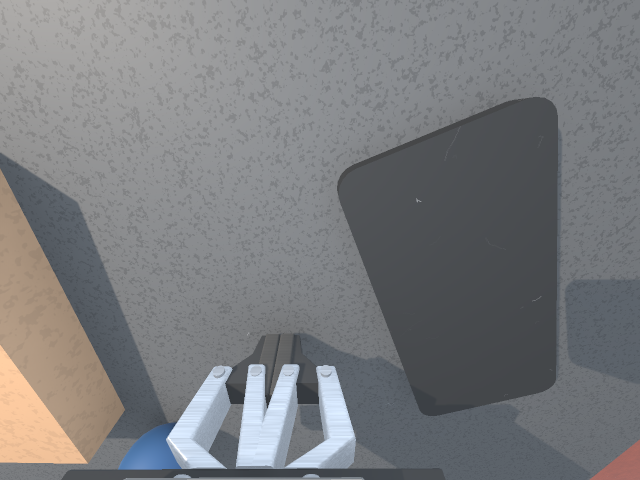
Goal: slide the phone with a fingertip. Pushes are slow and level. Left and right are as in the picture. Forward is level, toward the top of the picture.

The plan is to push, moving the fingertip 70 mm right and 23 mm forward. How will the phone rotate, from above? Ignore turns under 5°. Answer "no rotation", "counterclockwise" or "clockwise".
no rotation

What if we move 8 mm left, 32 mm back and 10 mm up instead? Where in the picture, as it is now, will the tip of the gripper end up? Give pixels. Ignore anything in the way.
(267, 405)

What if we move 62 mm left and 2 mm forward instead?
(156, 341)

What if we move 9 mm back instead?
(282, 358)
